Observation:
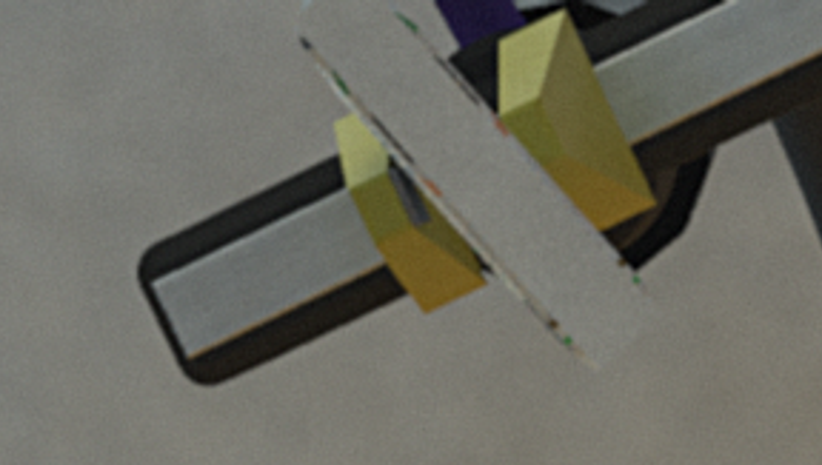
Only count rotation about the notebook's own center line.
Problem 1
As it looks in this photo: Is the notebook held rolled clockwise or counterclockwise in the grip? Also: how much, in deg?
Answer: counterclockwise, 16.4 degrees
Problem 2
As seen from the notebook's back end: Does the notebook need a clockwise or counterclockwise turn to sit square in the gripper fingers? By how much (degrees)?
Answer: counterclockwise, 16.4 degrees
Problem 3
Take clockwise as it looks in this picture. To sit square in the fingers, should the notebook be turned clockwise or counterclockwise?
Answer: clockwise
